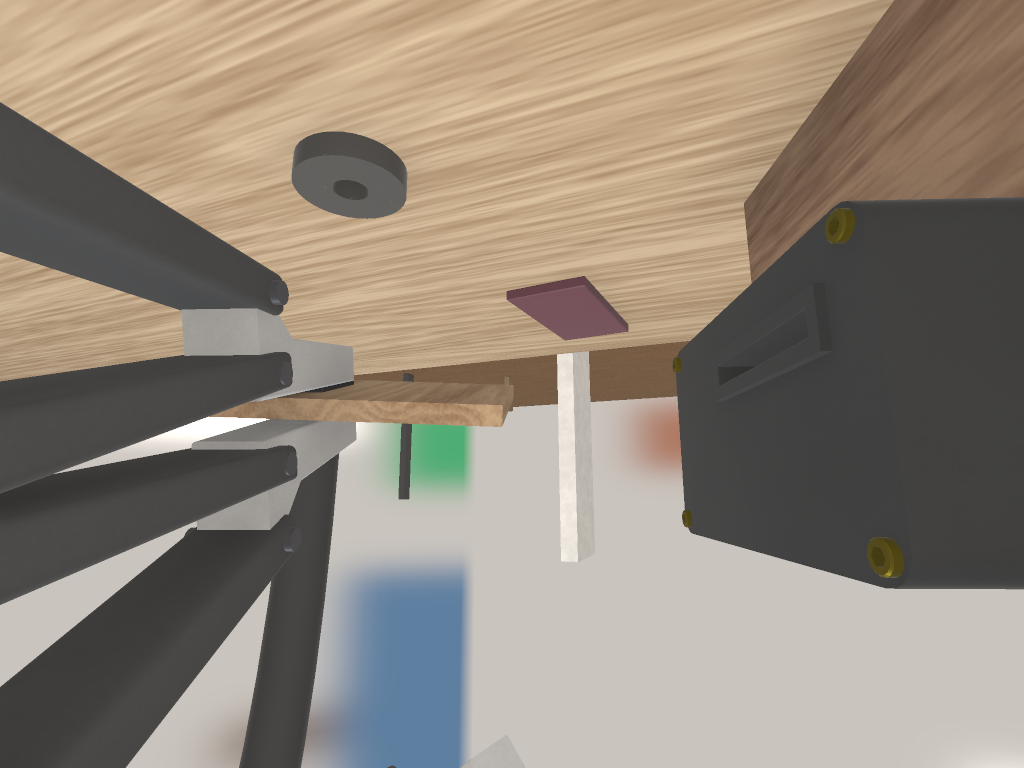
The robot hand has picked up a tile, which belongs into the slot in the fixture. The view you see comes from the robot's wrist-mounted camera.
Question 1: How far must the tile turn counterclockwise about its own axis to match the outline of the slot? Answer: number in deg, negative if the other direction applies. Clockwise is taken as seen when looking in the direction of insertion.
16
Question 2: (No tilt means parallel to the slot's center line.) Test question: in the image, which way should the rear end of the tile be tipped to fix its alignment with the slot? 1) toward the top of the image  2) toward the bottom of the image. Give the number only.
2
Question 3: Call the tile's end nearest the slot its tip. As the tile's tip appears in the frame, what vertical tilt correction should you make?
Tip tilted up
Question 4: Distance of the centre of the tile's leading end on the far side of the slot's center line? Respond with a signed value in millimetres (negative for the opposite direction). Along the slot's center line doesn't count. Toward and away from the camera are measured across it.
-1.1
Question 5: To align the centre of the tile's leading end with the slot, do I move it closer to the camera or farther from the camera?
Farther
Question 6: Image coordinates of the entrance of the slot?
[753, 355]
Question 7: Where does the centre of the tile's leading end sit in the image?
[509, 402]
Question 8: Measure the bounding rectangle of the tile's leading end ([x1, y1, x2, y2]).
[502, 384, 513, 427]
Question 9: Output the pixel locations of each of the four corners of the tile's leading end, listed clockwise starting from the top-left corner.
[513, 384], [513, 399], [502, 427], [502, 405]
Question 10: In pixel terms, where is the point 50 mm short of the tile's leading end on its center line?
[325, 396]
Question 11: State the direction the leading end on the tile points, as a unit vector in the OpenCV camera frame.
[1.00, 0.03, -0.04]
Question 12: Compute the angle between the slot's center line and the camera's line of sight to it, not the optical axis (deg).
67 degrees
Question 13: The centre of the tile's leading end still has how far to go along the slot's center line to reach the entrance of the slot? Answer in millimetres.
64.9 mm
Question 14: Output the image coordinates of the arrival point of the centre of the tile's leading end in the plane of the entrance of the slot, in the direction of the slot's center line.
[755, 400]
